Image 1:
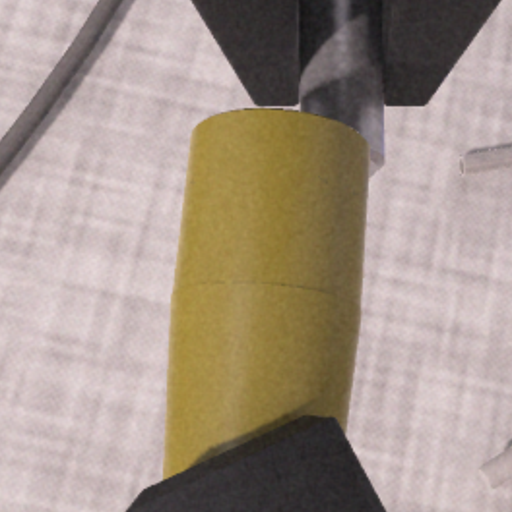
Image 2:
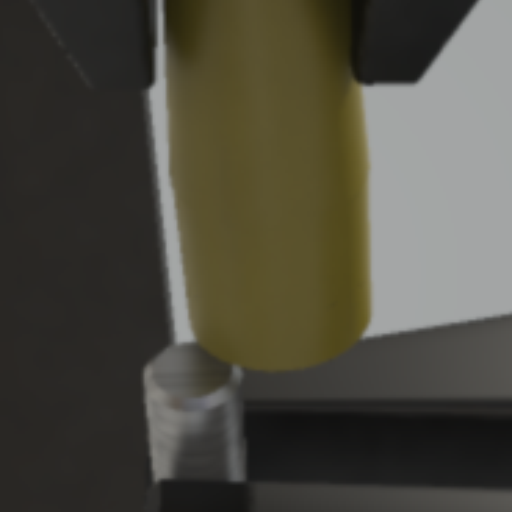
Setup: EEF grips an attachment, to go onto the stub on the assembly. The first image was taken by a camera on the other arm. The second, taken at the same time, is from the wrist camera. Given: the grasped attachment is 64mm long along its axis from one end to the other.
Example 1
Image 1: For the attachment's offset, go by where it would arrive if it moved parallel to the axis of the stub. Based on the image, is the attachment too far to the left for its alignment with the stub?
Yes
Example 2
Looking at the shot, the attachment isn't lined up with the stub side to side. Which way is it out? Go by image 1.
Left
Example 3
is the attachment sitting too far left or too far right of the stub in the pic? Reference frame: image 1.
too far left
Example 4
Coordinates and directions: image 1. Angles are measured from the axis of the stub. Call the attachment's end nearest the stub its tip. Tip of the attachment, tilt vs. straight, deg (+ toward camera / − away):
3°
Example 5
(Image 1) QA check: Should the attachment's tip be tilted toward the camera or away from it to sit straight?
The tip should be tilted 3° away from the camera.
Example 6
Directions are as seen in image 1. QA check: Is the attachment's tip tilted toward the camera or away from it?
The tip is tilted 3° toward the camera.
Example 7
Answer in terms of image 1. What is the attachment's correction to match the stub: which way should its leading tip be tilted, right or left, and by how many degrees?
Left, 4 degrees
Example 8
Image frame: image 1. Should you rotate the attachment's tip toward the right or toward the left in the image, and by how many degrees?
Toward the left, 4°
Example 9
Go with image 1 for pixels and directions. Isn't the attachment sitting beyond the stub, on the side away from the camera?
No
